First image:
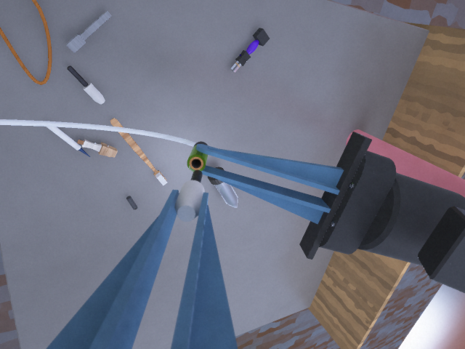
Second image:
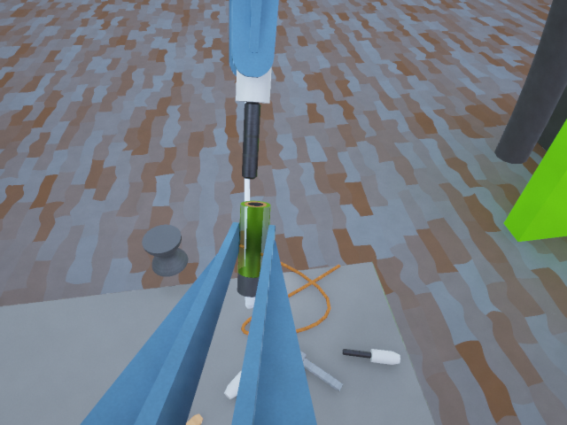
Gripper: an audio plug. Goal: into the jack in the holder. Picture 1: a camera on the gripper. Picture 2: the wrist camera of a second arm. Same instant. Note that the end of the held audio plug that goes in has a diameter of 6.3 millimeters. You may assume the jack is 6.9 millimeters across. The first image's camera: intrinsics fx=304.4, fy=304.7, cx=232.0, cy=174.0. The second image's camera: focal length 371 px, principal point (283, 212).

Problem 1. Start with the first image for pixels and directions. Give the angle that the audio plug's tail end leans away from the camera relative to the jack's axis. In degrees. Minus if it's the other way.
0
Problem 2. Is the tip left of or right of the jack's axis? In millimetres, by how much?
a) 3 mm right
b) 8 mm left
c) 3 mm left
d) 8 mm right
a
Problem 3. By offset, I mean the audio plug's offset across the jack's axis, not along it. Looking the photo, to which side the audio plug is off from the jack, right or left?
Right
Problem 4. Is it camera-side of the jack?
No.
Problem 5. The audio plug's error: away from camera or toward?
Away from the camera.
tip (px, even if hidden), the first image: (197, 173)
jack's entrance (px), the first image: (196, 163)
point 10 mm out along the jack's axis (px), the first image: (194, 167)
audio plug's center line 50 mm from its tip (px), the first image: (188, 206)
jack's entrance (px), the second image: (255, 204)
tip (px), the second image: (249, 178)
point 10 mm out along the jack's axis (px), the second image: (256, 181)
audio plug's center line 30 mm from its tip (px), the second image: (252, 101)
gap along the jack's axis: 12 mm
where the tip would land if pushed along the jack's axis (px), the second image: (248, 205)
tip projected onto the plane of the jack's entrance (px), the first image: (199, 168)
